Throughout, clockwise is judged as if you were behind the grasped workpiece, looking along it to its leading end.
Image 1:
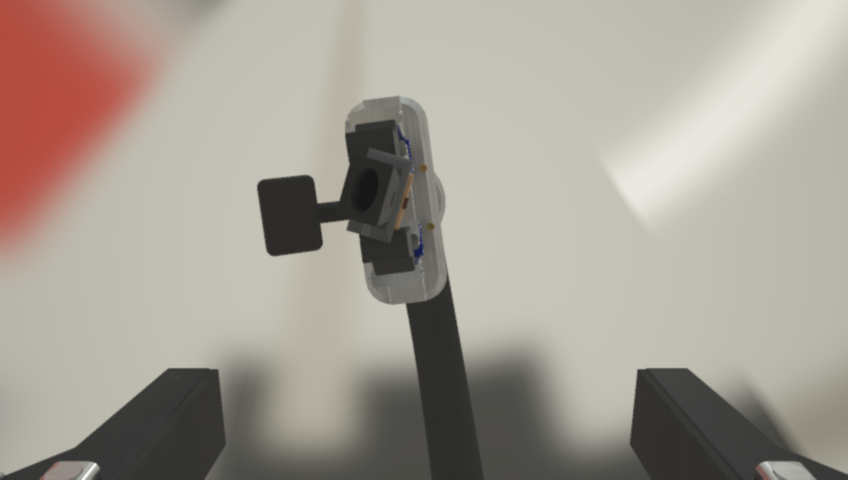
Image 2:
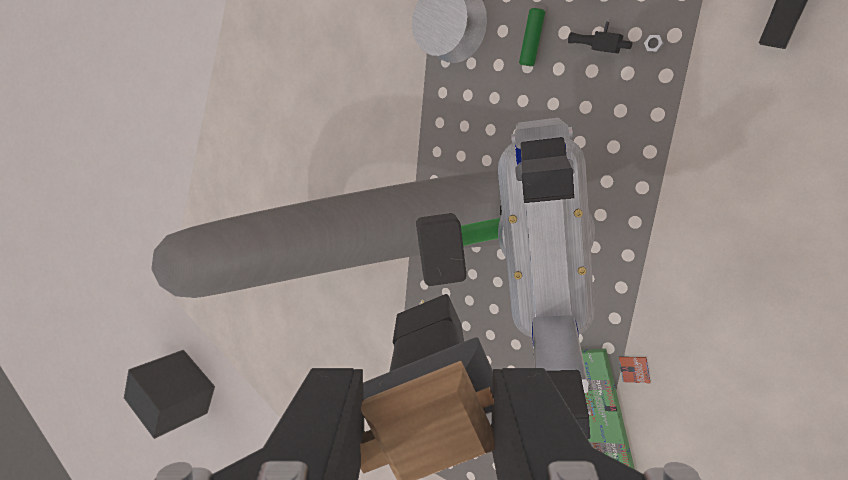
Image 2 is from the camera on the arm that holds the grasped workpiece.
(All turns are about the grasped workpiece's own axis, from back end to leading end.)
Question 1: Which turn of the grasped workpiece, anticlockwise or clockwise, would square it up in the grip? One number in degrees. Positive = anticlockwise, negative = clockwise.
-23.6
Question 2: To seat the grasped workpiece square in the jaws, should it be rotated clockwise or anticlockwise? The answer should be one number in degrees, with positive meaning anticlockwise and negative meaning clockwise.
-23.6
